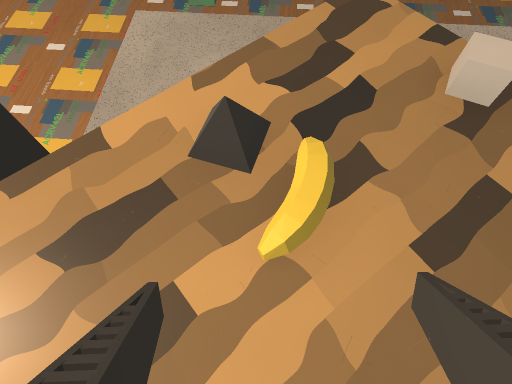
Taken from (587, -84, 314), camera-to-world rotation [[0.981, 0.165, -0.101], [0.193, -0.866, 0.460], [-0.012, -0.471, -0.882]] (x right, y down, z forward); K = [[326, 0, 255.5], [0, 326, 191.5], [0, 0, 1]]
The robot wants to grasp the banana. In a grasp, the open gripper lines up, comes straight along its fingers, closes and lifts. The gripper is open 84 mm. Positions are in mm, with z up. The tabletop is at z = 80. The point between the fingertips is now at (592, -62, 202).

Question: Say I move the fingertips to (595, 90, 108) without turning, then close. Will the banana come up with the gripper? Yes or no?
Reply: No
